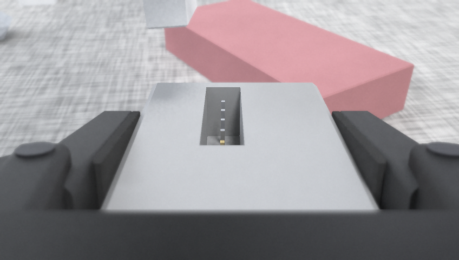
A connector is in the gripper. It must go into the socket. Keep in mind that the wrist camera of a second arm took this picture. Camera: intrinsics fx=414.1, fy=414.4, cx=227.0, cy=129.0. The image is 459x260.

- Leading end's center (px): (175, 17)
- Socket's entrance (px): (222, 112)
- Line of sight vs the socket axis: 64°
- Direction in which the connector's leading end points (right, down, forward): [0.07, 0.92, 0.39]
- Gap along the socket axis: 1.5 cm
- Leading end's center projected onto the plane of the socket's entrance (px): (179, 92)
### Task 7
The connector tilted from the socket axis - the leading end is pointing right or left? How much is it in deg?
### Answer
3° right
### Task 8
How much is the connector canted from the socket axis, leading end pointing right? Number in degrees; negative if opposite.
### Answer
+3
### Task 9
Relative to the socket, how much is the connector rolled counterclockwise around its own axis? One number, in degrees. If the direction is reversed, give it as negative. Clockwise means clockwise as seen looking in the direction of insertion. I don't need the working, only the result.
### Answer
0
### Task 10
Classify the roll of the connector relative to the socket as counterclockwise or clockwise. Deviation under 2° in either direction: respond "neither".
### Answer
neither
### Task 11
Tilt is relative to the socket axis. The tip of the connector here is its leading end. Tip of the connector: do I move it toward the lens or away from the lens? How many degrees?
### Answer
Away from the lens, 5°
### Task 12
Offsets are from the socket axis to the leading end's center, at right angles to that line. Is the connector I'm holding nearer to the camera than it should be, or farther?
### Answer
It's farther than it should be.
